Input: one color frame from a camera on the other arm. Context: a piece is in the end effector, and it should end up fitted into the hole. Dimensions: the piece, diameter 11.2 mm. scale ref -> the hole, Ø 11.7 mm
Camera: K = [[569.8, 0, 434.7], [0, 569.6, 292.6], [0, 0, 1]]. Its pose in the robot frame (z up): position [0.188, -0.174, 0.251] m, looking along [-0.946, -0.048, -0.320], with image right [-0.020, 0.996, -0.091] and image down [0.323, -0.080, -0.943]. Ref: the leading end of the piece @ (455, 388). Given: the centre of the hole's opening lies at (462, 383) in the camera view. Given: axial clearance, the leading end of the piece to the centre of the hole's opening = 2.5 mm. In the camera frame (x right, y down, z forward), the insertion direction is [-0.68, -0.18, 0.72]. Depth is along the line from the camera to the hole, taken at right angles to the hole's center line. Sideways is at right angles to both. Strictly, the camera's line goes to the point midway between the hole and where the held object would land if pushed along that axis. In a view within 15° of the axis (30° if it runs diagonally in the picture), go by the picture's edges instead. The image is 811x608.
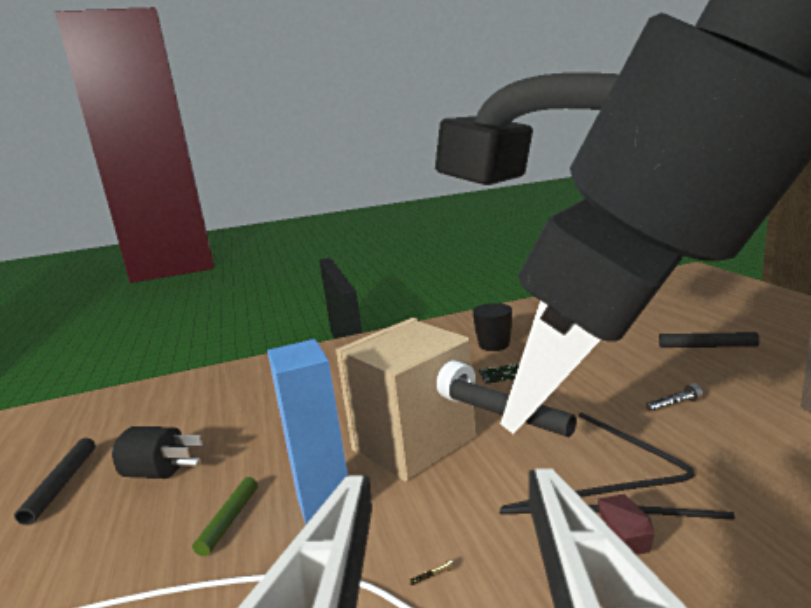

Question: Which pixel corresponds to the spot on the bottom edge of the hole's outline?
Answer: (458, 393)

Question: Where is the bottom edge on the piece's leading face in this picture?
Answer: (452, 398)

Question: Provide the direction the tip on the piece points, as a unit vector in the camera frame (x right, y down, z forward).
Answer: [-0.75, -0.14, 0.64]

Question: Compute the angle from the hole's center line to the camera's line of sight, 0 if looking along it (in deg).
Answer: 49.8 deg

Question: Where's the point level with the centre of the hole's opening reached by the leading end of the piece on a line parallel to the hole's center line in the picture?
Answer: (452, 387)

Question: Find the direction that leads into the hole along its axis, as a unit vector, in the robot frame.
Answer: [-0.72, -0.69, 0.00]

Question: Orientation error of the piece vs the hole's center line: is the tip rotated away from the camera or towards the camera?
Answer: Towards

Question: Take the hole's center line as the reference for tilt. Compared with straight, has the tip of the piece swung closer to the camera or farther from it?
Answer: closer

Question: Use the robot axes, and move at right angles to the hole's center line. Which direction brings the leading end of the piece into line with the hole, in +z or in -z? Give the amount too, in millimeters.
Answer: -z, 1.3 mm

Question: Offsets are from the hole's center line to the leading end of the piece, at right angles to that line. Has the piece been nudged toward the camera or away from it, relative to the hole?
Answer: Toward it

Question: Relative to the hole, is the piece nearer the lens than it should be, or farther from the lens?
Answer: Nearer

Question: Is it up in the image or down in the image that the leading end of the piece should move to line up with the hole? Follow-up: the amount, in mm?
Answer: Up, 4.0 mm

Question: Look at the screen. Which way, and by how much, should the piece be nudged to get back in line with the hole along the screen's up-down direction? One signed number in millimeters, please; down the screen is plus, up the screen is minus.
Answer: -4.0 mm

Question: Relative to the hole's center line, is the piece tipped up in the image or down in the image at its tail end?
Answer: Up

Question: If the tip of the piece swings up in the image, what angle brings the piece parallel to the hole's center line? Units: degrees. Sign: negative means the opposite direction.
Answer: 4.2

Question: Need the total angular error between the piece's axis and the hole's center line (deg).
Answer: 6.5 deg
